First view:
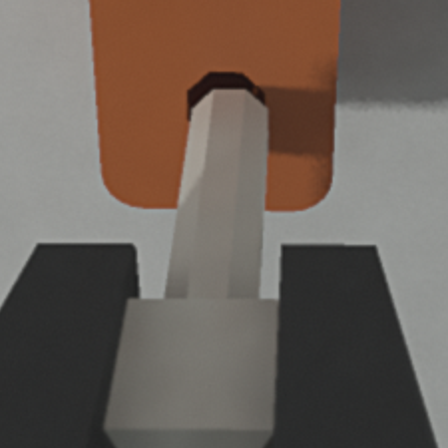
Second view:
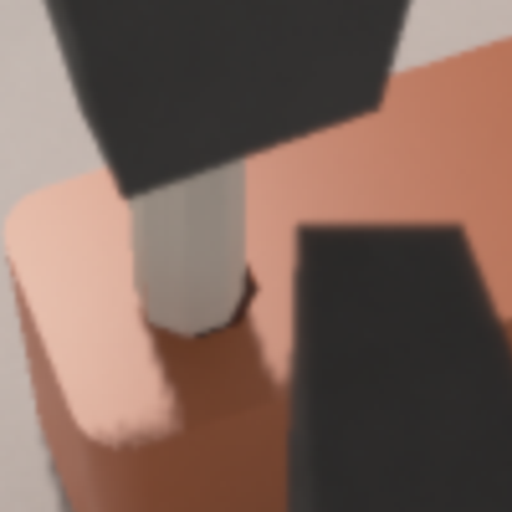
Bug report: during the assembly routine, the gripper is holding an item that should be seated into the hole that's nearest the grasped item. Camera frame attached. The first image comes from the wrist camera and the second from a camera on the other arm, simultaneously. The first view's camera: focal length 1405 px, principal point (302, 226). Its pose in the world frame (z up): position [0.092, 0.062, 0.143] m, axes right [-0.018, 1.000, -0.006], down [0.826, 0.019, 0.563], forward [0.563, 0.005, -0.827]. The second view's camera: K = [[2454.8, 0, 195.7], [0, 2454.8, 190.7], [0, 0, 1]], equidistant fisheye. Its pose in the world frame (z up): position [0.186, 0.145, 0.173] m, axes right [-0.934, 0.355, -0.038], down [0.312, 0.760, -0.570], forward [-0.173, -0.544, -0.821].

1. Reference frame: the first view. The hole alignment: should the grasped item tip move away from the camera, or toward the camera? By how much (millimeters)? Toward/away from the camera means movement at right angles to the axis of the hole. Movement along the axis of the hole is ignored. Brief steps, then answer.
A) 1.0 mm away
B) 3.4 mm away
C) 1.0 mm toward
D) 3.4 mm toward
The first view: tip at (230, 122), hole at (226, 106)
The second view: tip at (189, 289), hole at (201, 288)
Let g be the gap along the axis, d the offset away from the first view's camera, and s the offset to the right in the first view
s ≈ 0.6 mm
In the first view it looks 1.5 mm out along the axis: 0.49 g + 0.87 d = 1.5
In the second view it looks 0.0 mm out along the axis: 0.54 g - 0.17 d - 0.82 s = 0.0
Solving: g = 1.2 mm, d = 1.0 mm
So: C

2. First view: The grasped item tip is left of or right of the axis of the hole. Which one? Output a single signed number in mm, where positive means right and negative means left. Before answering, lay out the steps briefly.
Tip at (230, 122), hole at (226, 106)
Gap along the axis ≈ 1.2 mm
Pushed straight in, it lands at (231, 116)
Its miss has a component of 6.1 px right
Scale that way ≈ 10.44 px/mm
Offset = 6.1 / 10.44 = 0.6 mm
So: 0.6

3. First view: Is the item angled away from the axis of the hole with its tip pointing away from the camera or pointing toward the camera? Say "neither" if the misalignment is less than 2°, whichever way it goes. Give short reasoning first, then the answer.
If it were straight, the item would be seen about 30° from end-on
It's seen about 29° from end-on
Its tail end leans 30 - 29 = 1° toward the camera, so its tip points away from the camera
So: neither
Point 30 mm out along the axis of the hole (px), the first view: (206, 295)
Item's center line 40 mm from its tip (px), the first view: (203, 390)
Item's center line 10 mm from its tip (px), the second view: (186, 208)
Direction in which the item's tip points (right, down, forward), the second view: [0.01, 0.58, 0.82]
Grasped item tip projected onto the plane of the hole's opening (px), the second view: (190, 298)

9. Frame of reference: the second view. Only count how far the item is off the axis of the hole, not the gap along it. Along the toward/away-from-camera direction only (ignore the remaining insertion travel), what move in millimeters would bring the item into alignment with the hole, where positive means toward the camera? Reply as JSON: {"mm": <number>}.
{"mm": -0.8}

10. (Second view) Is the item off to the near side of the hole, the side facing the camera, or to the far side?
near

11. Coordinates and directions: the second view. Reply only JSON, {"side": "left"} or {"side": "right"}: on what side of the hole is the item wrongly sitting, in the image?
{"side": "left"}
